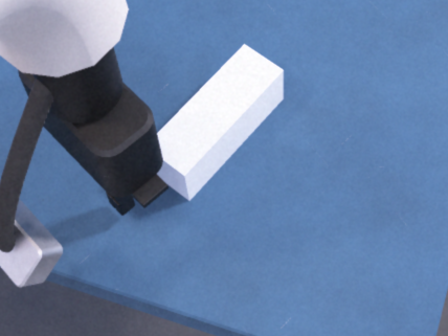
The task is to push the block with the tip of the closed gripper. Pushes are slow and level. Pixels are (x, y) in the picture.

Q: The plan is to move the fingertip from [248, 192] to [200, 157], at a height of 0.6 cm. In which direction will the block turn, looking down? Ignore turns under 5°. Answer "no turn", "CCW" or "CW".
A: CW
